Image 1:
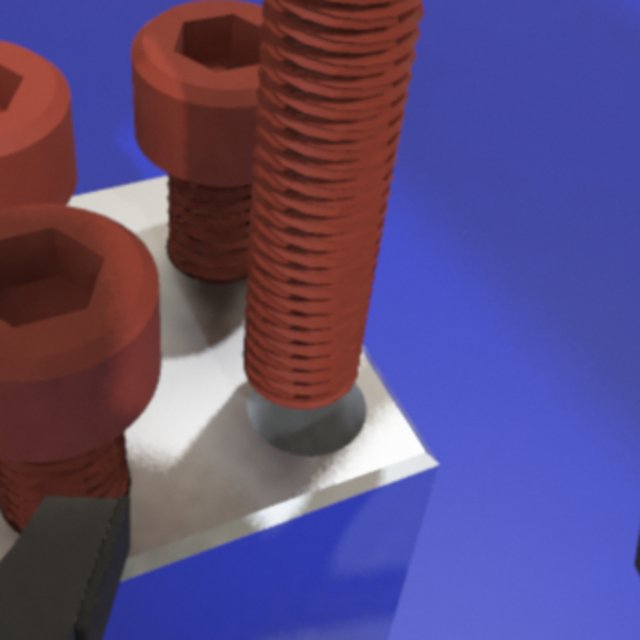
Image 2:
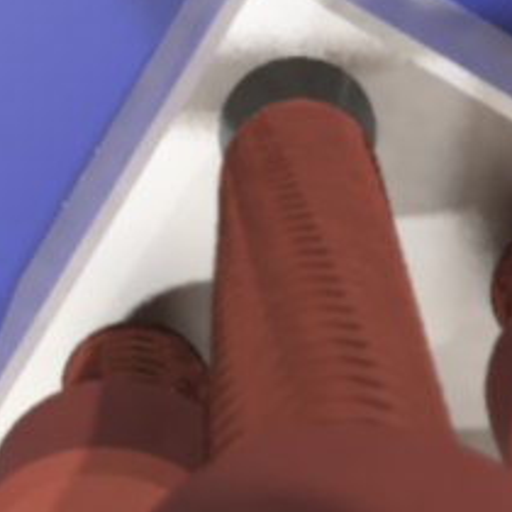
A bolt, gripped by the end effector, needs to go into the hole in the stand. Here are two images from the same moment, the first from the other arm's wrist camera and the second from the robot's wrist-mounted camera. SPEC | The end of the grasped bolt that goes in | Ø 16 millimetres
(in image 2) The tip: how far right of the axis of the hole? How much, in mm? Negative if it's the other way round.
-0.3
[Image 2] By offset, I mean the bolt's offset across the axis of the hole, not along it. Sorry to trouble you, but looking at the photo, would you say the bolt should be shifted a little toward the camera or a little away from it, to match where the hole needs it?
toward
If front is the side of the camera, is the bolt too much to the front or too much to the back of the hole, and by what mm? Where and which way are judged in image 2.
Too much to the back, 1.9 mm.
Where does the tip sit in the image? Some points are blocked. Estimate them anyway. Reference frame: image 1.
[300, 365]
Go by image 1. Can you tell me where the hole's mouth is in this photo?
[307, 406]
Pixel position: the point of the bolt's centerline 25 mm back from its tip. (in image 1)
[316, 229]
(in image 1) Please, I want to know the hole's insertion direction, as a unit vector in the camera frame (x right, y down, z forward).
[-0.10, 0.72, 0.69]
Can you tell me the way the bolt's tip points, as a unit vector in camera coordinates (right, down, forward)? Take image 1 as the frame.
[-0.10, 0.72, 0.69]
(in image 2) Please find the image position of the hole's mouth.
[297, 134]
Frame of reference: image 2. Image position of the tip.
[299, 173]
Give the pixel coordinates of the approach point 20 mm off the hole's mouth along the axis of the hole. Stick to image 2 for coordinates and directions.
[304, 195]
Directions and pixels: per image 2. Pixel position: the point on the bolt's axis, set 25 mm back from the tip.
[308, 265]
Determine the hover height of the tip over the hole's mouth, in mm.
7.4 mm
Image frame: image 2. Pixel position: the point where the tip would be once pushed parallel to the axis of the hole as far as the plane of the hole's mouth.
[296, 152]
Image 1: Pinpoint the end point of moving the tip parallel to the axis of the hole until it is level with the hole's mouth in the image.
[296, 399]
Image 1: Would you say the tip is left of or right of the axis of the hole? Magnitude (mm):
left, 1.7 mm
